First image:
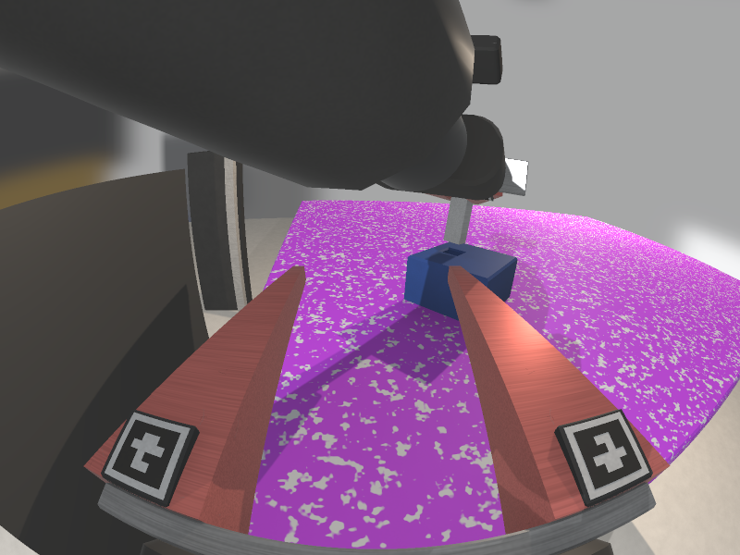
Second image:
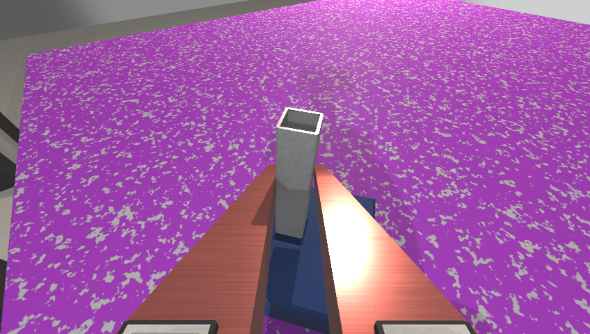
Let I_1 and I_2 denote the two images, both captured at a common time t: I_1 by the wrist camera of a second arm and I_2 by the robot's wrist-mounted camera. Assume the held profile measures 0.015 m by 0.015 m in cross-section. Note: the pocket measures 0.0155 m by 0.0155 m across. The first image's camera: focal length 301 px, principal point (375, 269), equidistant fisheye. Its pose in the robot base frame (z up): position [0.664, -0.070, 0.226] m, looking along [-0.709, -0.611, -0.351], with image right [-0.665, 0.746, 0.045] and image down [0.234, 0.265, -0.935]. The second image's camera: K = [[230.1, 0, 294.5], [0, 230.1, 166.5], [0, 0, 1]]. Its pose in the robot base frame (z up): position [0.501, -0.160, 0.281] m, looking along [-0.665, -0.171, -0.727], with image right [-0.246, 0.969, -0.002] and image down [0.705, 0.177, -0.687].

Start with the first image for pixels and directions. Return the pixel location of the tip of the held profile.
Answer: (454, 241)
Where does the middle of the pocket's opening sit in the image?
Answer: (452, 251)
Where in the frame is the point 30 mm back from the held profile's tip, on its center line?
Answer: (461, 206)
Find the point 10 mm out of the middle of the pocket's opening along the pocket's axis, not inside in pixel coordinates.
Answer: (454, 240)
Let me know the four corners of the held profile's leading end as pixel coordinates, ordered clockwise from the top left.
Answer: (442, 239), (450, 238), (465, 242), (458, 244)
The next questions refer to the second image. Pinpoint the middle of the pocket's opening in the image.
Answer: (290, 229)
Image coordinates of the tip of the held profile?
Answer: (291, 224)
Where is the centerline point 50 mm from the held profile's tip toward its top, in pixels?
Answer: (297, 156)
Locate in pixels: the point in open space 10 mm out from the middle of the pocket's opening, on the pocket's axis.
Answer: (290, 221)
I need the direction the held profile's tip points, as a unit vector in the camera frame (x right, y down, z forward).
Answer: [-0.06, 0.73, 0.68]
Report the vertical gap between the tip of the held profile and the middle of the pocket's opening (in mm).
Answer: 10 mm
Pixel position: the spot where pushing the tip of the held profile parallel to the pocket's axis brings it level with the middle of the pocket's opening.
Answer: (291, 232)
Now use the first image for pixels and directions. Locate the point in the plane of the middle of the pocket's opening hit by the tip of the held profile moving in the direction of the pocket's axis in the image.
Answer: (453, 252)
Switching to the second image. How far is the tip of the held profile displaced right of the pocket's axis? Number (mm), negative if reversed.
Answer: 1
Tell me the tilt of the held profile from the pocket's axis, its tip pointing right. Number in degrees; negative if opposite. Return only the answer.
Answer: -4
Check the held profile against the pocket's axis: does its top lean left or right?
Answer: right
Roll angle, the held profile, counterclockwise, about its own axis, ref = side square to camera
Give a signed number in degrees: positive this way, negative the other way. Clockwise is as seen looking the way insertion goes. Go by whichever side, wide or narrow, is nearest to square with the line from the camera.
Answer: -9
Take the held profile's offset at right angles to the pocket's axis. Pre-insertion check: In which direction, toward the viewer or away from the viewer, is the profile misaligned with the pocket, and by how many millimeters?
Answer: Toward the viewer, 2 mm
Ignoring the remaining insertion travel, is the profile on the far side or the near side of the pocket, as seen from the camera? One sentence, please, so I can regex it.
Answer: It is on the near side.
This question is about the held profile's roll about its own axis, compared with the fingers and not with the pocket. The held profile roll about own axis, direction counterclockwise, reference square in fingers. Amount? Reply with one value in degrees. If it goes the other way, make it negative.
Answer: -12
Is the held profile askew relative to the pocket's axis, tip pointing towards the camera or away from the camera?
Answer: towards
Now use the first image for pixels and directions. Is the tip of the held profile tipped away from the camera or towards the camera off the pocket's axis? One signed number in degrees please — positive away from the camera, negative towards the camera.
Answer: -3
